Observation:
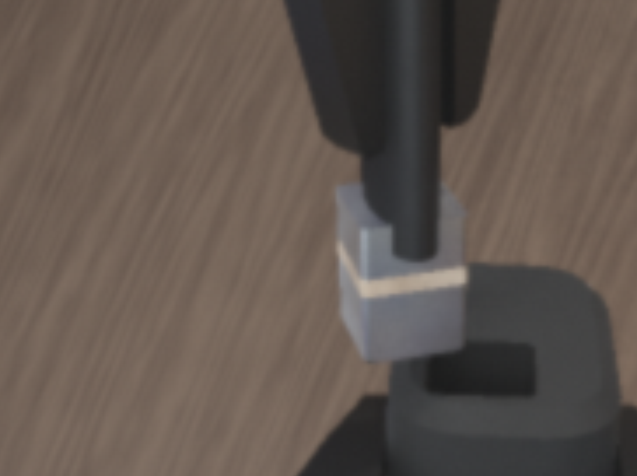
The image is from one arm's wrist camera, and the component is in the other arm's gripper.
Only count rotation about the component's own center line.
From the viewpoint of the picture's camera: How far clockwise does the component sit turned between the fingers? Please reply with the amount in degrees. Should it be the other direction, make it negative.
+27
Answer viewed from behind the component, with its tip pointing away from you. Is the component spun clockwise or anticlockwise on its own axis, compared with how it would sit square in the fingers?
Clockwise
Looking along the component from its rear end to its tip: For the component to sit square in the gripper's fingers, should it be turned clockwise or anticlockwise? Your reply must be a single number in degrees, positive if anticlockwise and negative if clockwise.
+27
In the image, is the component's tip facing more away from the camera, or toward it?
Away
